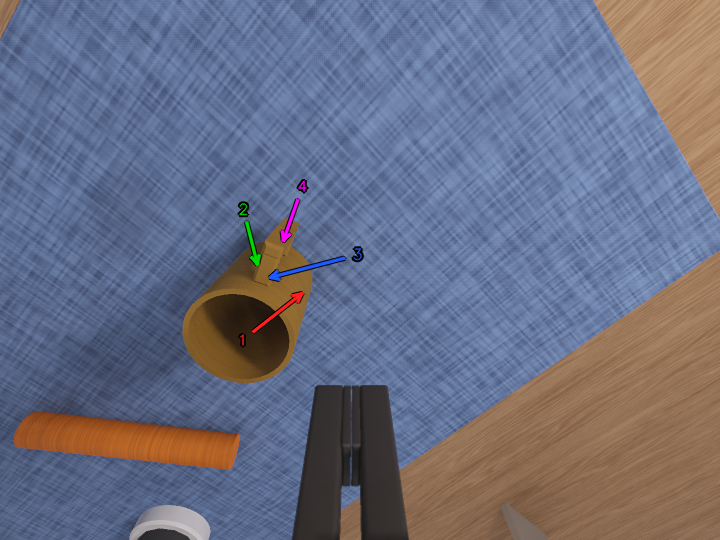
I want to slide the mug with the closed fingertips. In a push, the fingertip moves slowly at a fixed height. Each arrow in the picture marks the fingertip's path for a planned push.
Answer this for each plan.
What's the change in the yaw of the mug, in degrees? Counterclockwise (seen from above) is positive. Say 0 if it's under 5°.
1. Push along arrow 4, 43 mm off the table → 0
